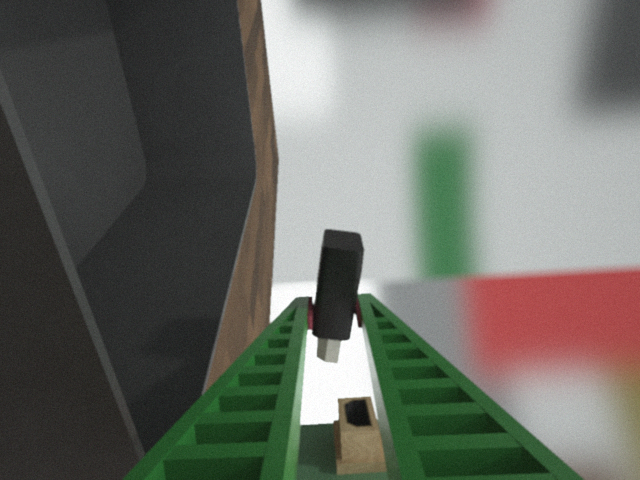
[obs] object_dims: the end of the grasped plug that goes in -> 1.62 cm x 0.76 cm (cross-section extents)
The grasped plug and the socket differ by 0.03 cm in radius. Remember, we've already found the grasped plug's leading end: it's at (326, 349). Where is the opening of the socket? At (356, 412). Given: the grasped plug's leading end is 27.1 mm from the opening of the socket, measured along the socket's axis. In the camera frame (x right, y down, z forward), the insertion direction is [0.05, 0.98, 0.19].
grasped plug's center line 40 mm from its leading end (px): (342, 243)
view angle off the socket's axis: 57°
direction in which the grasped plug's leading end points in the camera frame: [-0.12, 0.94, 0.32]
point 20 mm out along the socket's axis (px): (354, 362)
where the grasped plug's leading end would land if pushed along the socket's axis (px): (330, 419)
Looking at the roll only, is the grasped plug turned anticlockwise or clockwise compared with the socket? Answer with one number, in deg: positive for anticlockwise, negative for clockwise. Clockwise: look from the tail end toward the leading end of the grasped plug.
-2
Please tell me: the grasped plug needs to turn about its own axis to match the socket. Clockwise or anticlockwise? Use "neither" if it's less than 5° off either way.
neither
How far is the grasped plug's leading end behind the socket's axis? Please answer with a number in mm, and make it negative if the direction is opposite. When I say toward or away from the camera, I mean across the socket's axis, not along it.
-3.5
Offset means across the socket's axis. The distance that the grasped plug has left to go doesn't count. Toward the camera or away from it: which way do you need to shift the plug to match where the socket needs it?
Away
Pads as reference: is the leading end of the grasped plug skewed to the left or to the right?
left
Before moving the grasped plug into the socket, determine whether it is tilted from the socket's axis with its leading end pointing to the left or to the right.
left
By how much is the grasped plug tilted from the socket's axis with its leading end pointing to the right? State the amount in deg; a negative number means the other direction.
-10
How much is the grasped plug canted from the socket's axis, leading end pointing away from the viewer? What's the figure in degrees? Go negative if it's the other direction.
+8
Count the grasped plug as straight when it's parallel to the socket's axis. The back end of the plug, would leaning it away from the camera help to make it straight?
Yes
